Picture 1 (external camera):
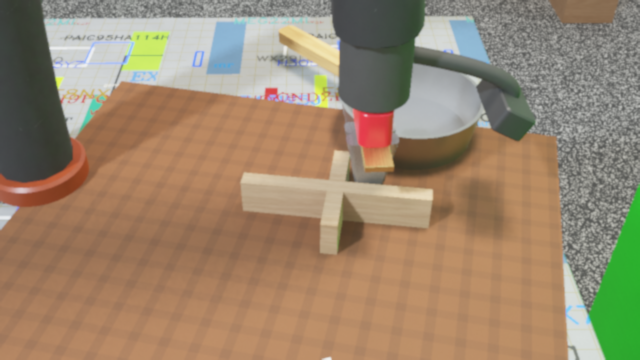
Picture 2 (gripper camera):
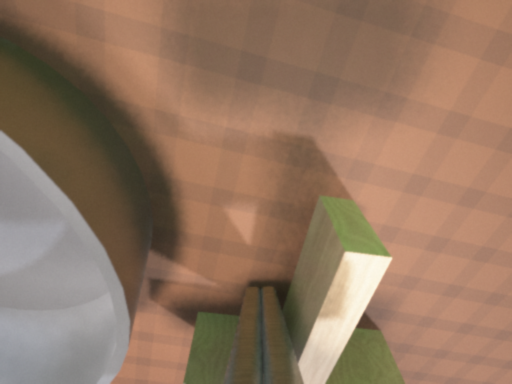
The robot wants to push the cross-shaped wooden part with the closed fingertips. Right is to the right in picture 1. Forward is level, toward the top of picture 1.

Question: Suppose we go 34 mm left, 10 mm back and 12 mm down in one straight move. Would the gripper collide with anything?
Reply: Yes
